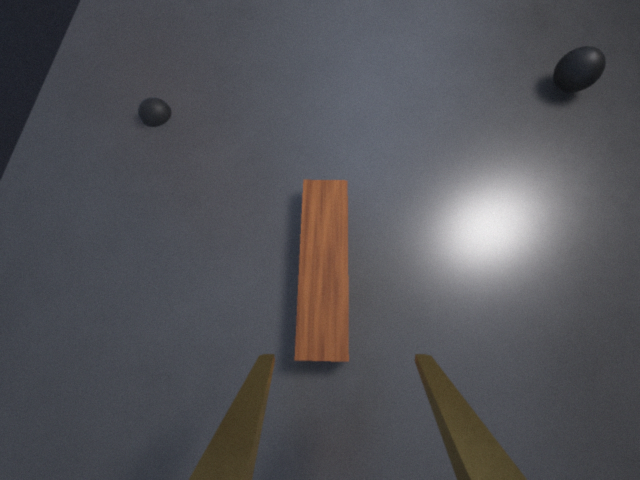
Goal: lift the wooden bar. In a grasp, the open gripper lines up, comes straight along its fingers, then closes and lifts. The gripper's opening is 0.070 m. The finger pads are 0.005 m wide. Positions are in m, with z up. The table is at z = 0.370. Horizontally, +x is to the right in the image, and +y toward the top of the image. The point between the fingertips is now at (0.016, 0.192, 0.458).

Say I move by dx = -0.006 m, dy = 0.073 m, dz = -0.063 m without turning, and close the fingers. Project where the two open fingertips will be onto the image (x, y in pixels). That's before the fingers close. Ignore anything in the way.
(284, 255) and (374, 254)

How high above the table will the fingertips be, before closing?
0.025 m

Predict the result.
The fingers miss it, and close on air.
